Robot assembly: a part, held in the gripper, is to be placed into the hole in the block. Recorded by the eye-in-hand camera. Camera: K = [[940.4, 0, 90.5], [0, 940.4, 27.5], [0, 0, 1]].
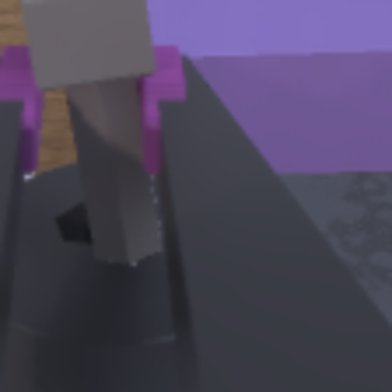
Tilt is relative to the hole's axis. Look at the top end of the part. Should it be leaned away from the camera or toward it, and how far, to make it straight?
Toward the camera, 4 degrees

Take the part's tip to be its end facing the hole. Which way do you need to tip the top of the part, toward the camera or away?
toward

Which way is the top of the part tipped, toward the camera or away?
away

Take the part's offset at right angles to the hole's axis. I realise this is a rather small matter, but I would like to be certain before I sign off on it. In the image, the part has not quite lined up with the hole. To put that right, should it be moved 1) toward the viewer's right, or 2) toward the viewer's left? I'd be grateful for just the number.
2

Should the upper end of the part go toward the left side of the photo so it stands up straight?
No

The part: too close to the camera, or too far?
Too close

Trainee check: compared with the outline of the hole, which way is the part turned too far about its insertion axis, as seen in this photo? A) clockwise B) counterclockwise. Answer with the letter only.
A

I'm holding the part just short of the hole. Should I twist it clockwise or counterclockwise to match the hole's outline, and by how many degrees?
Counterclockwise, 14 degrees.
